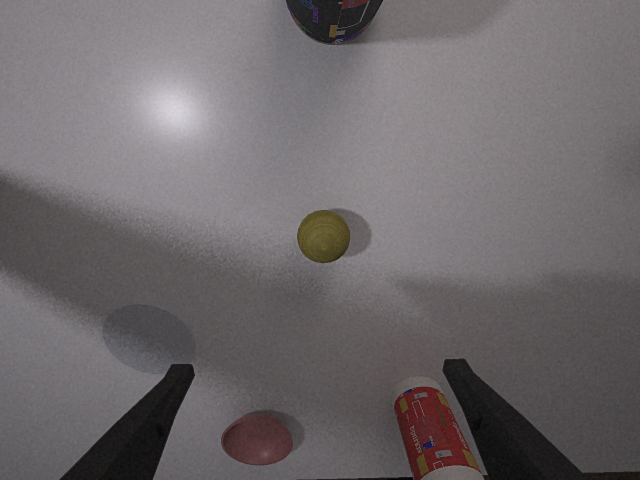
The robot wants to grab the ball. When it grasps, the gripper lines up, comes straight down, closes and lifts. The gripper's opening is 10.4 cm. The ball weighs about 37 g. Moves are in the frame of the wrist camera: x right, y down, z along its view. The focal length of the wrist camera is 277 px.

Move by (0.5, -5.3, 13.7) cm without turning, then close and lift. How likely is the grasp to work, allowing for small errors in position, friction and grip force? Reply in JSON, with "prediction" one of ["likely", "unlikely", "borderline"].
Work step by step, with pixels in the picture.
Open fingertips: (267, 241) and (381, 239)
Their height above the table: 3.0 cm
Way in: clear.
The fingers overlap it by 2.0 cm from their tips.
Width at the pads: 4.7 cm
Once gripped, the pads press on it about 10° from head-on.
Weight: about 37 g
Center of mass: (323, 236), 0.2 cm horizontally from the middle of where it's gripped
The pads can hold that.
Answer: {"prediction": "likely"}

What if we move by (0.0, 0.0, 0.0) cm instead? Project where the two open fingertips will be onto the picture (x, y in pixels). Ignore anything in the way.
(193, 369) and (441, 364)

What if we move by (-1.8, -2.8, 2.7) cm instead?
(182, 290) and (384, 287)

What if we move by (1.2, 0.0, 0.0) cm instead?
(223, 369) and (471, 364)

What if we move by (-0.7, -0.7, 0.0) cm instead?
(177, 353) and (426, 349)

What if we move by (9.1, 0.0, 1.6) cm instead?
(401, 354) and (618, 350)

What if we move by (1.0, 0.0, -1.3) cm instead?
(205, 385) and (484, 380)

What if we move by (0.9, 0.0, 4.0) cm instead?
(242, 336) and (427, 333)

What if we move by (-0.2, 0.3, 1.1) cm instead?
(200, 364) and (427, 359)
